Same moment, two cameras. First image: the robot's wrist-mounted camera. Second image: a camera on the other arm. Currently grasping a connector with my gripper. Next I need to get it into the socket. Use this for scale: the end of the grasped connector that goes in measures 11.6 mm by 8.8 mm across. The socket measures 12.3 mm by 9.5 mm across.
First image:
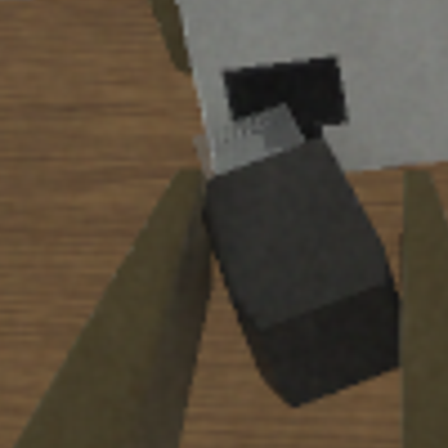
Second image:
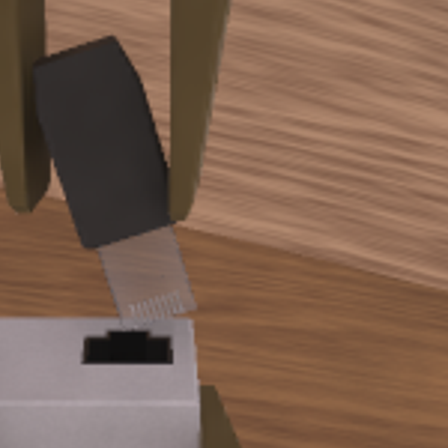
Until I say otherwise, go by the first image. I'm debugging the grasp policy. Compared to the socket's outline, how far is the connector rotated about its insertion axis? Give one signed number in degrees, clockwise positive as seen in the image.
-7°
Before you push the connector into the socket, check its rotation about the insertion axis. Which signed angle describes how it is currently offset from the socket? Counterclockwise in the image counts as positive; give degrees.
+7°
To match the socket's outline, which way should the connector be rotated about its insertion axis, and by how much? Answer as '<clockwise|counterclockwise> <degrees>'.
clockwise 7
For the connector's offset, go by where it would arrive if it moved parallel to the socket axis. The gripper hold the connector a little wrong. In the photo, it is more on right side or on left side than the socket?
Left side
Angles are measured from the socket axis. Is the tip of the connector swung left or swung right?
It's swung left.
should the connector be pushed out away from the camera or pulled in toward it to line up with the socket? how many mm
pulled in toward the camera, 5 mm
